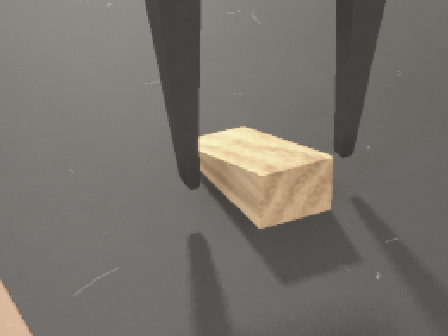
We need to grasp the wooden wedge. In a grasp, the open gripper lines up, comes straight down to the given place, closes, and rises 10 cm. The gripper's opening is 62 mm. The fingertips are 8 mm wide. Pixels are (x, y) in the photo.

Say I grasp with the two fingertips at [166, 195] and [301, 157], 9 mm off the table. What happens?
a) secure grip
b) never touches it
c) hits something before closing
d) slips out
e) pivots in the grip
a
